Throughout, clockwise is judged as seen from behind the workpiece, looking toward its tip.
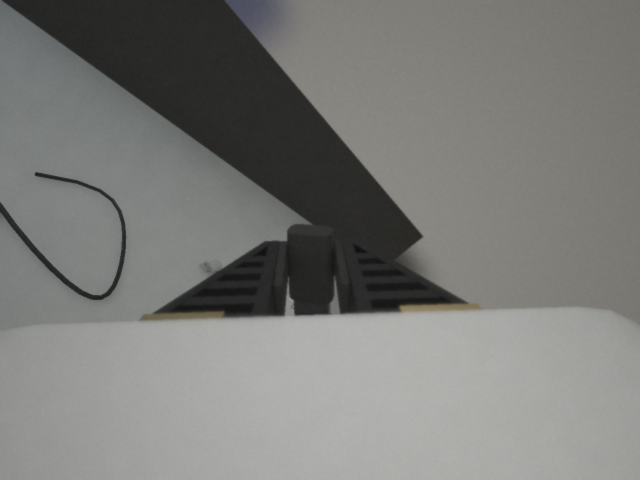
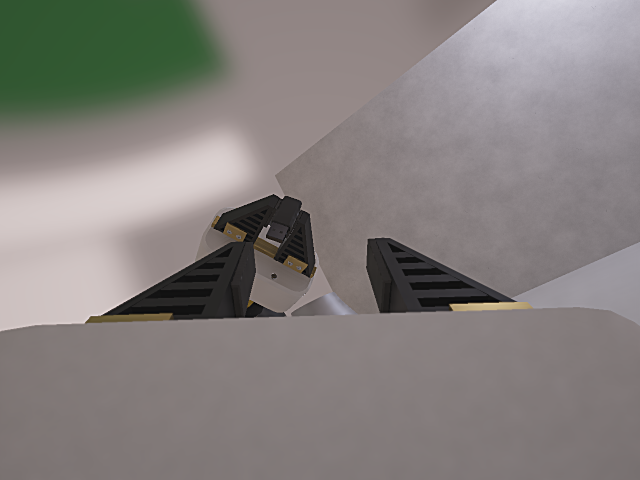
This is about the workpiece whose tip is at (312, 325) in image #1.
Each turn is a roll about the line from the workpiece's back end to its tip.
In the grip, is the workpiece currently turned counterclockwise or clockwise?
clockwise

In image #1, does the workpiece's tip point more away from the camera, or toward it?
away
